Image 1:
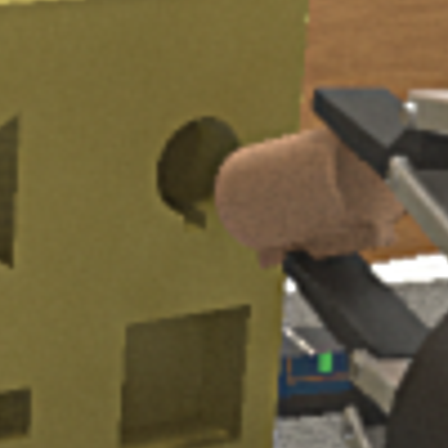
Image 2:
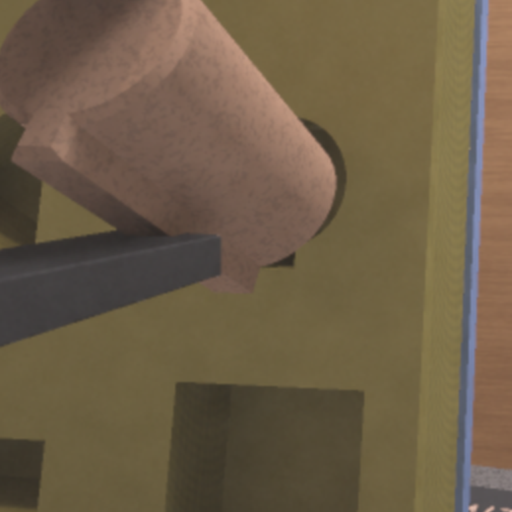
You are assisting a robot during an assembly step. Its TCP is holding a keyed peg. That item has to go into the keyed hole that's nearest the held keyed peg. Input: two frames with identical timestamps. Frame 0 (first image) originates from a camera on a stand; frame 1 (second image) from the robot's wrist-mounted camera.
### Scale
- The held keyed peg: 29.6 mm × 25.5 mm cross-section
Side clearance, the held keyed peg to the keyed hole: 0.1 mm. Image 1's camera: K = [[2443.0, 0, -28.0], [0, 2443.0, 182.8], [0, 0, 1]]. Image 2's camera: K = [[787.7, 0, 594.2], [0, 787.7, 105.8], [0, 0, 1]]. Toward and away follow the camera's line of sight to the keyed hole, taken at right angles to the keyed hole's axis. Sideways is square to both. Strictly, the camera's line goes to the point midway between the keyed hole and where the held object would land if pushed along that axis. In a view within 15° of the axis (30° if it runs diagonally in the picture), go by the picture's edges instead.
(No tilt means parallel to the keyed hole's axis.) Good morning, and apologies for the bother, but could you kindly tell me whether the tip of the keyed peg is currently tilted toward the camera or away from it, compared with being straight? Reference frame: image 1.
Away
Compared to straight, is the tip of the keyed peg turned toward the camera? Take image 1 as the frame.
No
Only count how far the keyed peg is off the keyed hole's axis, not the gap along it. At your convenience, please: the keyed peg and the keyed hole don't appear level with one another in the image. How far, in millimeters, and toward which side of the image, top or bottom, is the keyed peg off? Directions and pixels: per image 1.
Toward the bottom, 1.0 mm
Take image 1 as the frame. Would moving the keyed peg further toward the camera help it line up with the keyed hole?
Yes
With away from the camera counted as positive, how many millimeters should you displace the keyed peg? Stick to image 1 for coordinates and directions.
-7.2 mm
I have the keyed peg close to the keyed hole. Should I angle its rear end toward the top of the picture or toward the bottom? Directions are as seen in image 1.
Bottom
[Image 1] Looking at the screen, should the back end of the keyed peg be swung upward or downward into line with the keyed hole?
downward
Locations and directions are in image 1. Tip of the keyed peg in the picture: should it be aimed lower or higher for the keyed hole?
higher
